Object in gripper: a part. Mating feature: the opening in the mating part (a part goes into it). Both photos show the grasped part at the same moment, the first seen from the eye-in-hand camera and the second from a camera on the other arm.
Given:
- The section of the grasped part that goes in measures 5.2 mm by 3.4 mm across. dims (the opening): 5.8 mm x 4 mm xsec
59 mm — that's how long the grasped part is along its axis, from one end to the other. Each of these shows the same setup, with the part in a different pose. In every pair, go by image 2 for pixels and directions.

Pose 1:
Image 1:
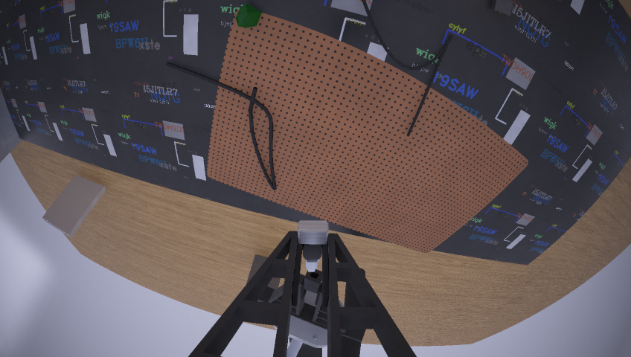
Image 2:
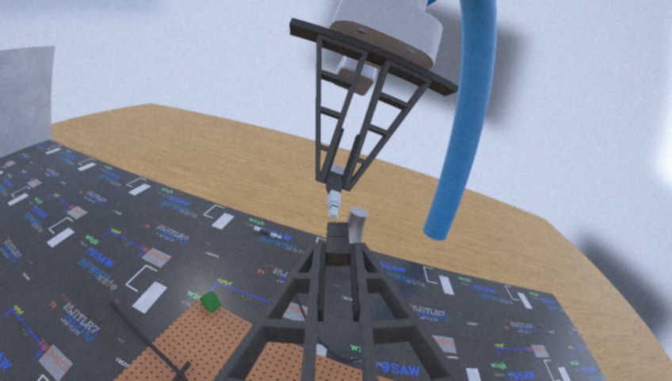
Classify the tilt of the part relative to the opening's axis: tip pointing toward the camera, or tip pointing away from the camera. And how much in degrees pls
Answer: 5° away
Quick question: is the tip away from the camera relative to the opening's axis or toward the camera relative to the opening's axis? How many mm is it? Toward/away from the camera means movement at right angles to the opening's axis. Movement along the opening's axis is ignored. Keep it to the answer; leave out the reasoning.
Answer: 1.4 mm toward
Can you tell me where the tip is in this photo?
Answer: (333, 216)
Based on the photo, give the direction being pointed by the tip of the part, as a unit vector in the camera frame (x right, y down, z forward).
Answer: [0.00, 0.55, -0.83]
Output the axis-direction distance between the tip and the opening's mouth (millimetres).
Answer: 10.1

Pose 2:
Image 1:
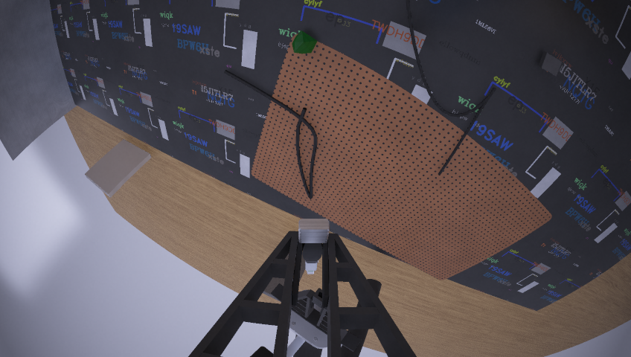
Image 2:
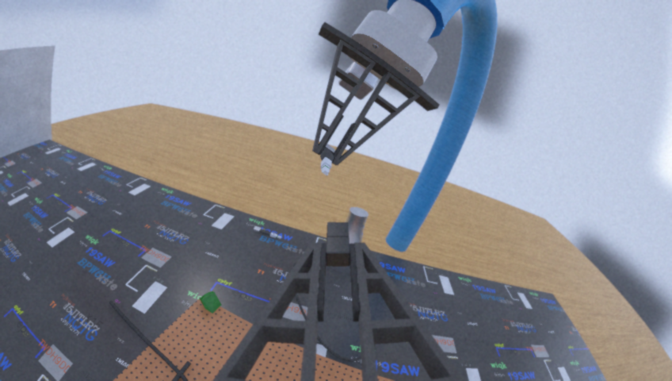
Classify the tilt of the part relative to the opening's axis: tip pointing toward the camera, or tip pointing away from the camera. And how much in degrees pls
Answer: 0°
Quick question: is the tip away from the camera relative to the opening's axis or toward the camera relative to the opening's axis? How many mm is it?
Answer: 6.3 mm toward
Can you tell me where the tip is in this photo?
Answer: (325, 172)
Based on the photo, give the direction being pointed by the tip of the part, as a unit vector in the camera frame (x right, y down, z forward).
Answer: [0.00, 0.48, -0.88]
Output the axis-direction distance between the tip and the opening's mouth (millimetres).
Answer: 58.8
